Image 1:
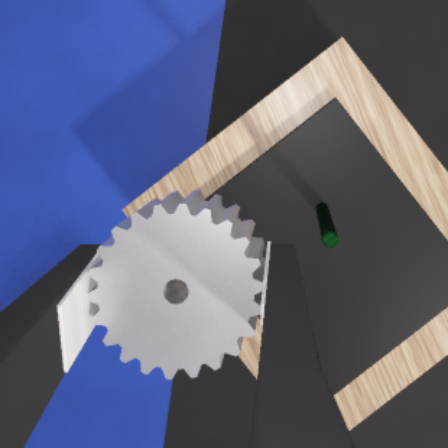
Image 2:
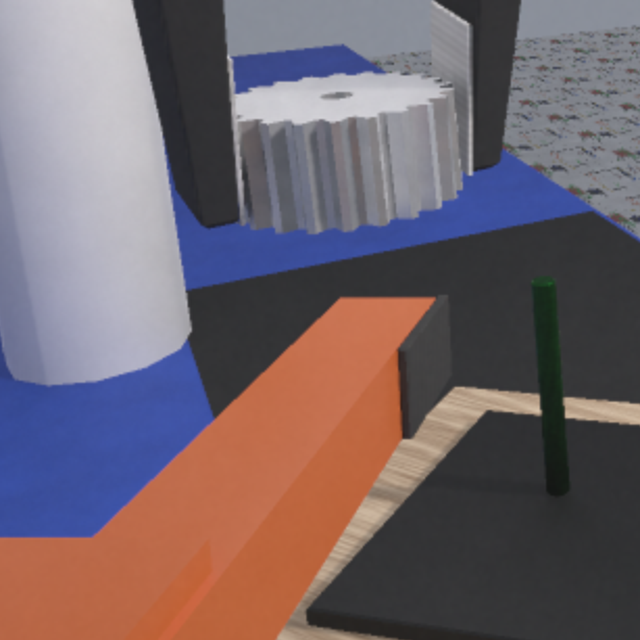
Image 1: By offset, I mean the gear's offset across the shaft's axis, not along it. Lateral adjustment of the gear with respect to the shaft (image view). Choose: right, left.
Right
